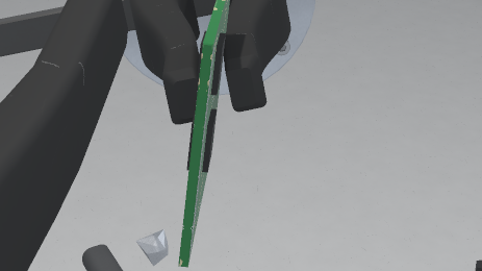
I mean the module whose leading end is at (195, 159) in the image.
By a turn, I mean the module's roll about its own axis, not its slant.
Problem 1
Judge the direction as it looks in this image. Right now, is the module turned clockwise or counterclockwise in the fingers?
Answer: clockwise
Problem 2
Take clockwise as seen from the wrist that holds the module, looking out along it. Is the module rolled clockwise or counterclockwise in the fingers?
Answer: counterclockwise
